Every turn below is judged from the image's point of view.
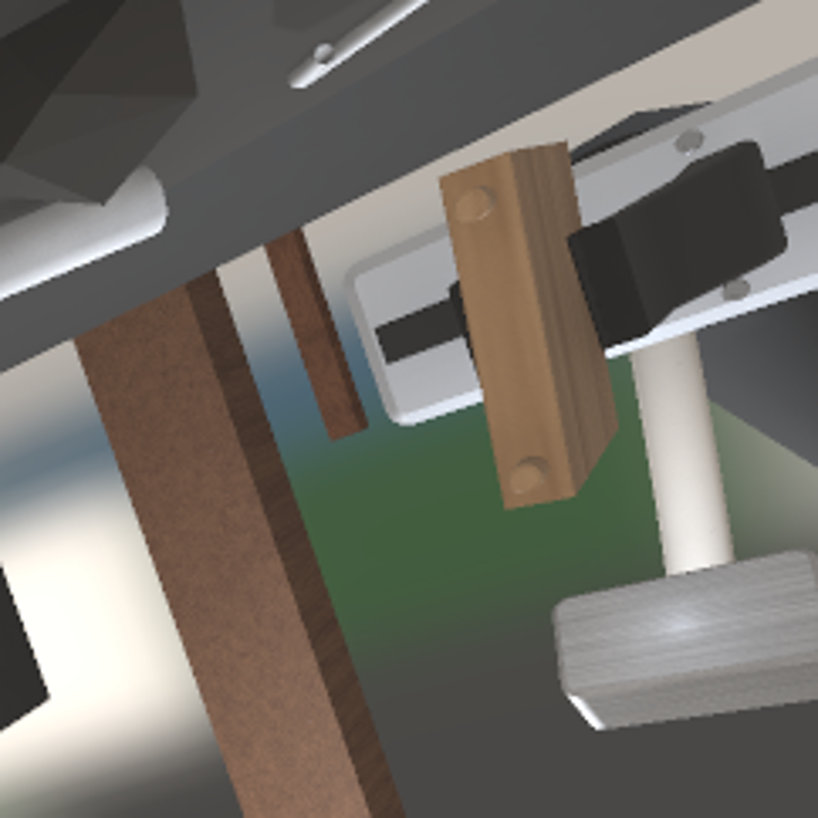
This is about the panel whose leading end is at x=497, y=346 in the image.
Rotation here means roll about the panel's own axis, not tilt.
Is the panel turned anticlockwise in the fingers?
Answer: no

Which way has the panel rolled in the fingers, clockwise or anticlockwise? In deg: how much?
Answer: 5.8° clockwise
